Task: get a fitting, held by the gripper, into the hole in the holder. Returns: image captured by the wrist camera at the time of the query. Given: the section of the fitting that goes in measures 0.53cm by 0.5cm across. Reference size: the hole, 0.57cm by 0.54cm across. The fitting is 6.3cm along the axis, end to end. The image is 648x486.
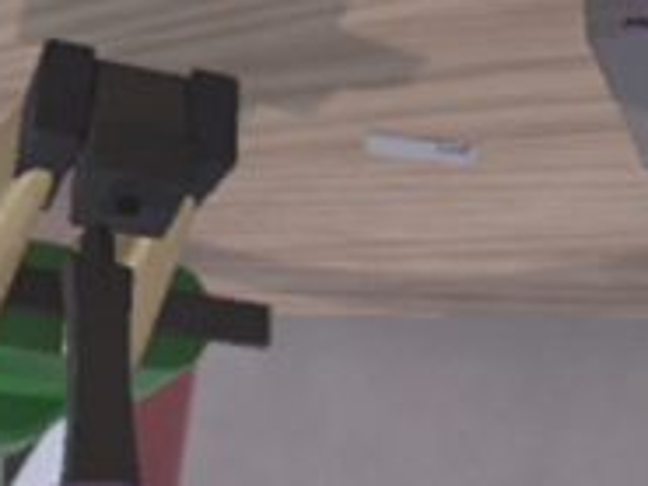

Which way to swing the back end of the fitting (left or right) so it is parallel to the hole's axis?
left

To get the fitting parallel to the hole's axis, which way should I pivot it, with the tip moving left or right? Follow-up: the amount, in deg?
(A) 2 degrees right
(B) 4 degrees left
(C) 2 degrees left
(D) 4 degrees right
A

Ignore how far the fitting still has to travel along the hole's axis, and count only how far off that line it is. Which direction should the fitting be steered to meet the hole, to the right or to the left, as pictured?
It should be steered to the right.

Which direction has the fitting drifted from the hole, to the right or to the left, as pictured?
It has drifted to the left.

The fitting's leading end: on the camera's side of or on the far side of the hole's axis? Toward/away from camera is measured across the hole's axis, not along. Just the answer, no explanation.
far side

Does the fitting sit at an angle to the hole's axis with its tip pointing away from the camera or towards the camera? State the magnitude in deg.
away, 9 degrees

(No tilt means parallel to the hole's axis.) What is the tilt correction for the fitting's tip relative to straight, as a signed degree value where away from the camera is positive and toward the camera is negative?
-9°

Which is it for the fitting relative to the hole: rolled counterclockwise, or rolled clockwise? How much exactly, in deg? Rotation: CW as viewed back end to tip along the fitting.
Can't tell exactly from this view: somewhere between 28 degrees clockwise and 13 degrees counterclockwise. A closer look or another angle would help.
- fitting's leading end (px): (97, 228)
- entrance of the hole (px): (128, 205)
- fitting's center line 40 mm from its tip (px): (100, 452)
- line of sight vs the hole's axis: 53 degrees
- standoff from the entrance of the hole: 2.7 mm
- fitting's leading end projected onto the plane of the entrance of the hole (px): (98, 213)
